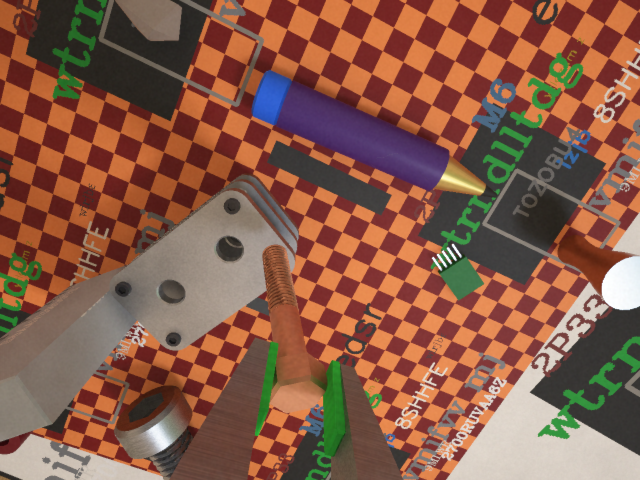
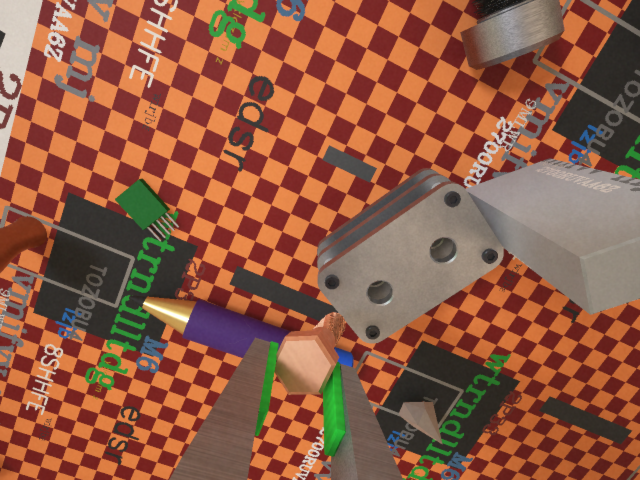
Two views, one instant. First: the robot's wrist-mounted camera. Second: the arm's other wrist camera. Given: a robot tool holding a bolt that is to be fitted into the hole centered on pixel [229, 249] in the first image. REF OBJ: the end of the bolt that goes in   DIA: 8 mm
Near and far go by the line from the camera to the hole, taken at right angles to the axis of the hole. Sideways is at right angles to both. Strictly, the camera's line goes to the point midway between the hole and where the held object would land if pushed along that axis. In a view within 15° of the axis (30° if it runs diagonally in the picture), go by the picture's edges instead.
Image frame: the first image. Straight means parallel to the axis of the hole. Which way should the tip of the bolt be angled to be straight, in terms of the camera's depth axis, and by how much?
Away from the camera, 13.4°

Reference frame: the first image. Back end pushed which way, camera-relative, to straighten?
Toward the camera.

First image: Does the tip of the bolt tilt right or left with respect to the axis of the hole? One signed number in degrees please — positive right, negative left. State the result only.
-17.5

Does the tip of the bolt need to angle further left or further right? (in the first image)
Further right

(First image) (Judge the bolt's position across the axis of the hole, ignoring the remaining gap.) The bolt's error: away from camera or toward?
Toward the camera.

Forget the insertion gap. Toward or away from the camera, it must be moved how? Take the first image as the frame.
Away from the camera

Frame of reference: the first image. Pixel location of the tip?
(274, 253)

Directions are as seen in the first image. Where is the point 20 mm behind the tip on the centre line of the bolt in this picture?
(282, 299)

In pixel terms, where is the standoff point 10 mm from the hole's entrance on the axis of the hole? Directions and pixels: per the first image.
(222, 260)

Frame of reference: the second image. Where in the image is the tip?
(334, 324)

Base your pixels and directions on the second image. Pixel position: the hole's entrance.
(380, 293)

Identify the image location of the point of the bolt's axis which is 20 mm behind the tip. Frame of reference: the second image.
(324, 336)

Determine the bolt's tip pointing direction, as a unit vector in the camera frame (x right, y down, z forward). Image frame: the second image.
[0.15, 0.02, 0.99]

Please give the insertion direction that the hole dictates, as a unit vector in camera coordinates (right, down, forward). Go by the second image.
[-0.03, -0.31, 0.95]

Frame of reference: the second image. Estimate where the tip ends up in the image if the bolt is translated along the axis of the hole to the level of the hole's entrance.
(332, 303)

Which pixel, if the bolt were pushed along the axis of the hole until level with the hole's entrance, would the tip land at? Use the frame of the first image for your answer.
(278, 238)
